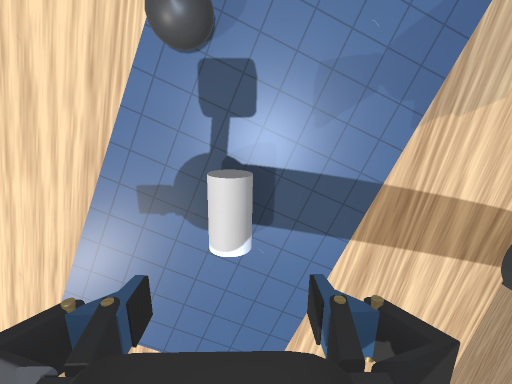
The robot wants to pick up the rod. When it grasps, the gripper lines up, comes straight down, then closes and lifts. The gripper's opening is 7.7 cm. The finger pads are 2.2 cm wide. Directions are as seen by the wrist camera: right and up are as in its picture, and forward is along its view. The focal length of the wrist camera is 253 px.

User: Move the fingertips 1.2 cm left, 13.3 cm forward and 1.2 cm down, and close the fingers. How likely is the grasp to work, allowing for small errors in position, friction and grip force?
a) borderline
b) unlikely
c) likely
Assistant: b
